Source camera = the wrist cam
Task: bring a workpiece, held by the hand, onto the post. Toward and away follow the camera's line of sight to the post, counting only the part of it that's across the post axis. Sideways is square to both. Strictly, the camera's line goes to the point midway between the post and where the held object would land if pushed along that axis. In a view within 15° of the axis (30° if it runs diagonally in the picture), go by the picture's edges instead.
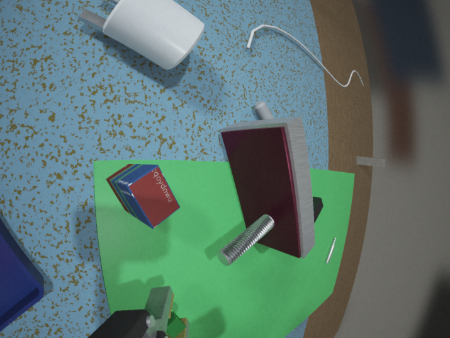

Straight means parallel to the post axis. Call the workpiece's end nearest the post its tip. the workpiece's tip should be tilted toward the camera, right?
no
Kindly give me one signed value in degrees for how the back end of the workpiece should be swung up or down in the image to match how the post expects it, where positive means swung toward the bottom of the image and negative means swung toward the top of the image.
-5.2°
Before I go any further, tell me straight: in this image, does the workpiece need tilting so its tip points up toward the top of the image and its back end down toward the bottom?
No
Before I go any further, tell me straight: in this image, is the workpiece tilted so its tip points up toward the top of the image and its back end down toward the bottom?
Yes
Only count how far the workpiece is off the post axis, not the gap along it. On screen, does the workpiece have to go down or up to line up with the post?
Up
